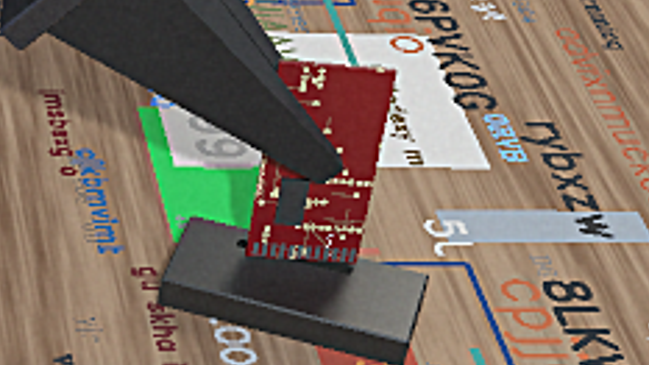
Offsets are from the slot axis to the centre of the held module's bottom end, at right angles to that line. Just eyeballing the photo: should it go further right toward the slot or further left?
It should go further left.
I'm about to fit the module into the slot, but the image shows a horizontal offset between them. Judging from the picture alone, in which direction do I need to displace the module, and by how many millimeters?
Left, 1 mm.
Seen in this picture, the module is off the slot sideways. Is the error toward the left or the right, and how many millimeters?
Toward the right, 1 mm
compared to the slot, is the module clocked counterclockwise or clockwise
counterclockwise
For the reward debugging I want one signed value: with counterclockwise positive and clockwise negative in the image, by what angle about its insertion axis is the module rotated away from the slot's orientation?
17.9°
